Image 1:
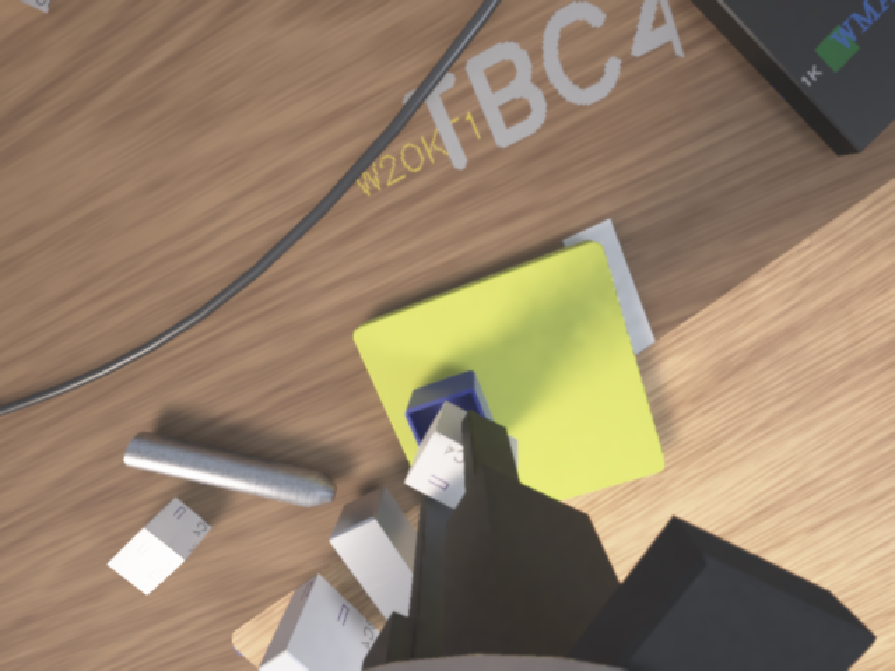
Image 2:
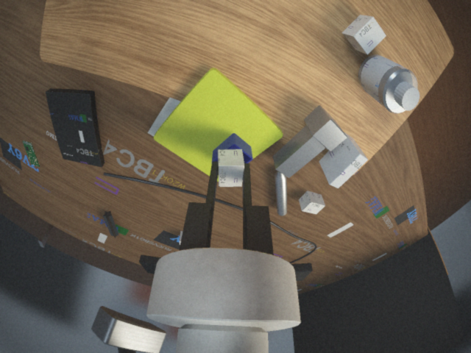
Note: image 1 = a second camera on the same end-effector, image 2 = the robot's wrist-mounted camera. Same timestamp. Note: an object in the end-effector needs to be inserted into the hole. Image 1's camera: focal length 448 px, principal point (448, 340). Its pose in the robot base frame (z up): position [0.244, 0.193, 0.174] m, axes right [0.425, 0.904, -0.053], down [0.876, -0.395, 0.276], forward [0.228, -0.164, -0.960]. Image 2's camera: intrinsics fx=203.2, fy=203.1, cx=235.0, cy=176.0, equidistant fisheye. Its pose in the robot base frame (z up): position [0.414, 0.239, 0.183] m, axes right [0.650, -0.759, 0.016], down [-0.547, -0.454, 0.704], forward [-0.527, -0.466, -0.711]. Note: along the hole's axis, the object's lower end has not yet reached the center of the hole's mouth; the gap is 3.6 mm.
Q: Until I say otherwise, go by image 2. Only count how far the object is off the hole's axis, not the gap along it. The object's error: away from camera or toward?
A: Toward the camera.
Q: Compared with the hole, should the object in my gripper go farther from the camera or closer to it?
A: It should go farther from the camera.
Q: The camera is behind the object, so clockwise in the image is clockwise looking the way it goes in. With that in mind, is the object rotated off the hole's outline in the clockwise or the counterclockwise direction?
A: It's rotated off in the counterclockwise direction.
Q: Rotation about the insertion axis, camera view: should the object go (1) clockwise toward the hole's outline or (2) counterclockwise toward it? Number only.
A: 1
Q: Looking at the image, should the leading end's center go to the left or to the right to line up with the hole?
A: Right
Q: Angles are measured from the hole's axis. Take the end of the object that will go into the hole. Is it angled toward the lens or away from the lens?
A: Toward the lens
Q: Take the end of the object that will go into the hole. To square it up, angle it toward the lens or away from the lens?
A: Away from the lens
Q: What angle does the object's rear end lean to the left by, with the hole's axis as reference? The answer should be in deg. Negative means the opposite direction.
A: -4
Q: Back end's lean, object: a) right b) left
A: a
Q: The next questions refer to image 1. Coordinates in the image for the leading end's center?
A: (467, 443)
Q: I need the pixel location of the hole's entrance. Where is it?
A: (454, 439)
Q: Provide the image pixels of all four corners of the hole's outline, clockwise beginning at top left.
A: (407, 413), (471, 392), (500, 465), (438, 484)
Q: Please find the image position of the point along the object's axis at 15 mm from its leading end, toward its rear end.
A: (462, 467)
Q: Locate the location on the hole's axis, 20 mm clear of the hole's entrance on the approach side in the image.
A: (452, 470)
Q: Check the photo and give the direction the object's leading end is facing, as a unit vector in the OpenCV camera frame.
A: [0.14, -0.30, 0.94]
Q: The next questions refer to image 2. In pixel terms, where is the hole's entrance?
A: (232, 160)
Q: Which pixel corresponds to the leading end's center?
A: (229, 160)
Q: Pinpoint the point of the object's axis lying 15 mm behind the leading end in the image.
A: (230, 171)
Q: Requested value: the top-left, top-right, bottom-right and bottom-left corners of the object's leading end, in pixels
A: (218, 149), (241, 149), (239, 170), (218, 170)
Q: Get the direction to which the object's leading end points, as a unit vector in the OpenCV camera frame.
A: [-0.08, -0.75, 0.66]
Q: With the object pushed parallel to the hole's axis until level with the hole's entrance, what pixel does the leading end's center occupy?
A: (229, 158)
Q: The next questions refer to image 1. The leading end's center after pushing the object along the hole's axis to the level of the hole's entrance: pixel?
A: (467, 438)
